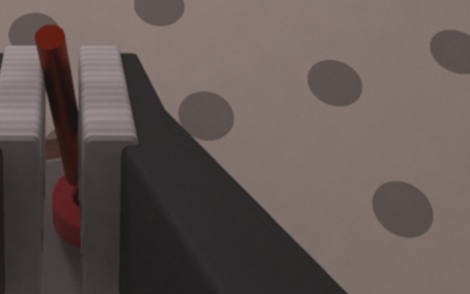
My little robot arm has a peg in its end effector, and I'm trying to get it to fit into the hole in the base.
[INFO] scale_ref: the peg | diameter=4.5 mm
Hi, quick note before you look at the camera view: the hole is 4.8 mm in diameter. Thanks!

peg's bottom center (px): [77, 175]
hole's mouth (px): [85, 197]
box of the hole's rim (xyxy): [73, 185, 98, 208]
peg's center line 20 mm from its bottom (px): [66, 122]
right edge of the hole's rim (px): [98, 197]
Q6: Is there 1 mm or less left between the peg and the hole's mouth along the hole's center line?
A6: no
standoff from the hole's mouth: 10.6 mm
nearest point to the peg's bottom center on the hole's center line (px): [87, 174]
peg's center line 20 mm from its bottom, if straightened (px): [78, 125]
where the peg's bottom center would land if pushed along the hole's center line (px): [76, 198]
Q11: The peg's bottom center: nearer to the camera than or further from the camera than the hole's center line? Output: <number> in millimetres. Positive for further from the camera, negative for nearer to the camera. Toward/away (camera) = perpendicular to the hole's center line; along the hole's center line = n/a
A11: -0.3
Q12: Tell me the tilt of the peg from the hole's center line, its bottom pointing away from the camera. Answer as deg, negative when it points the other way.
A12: -2
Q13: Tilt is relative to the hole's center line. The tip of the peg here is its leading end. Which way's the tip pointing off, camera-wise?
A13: Toward the camera.
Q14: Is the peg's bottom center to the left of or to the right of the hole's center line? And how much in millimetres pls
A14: left, 1.9 mm
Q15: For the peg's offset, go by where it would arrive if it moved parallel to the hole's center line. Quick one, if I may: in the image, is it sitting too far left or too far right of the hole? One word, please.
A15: left
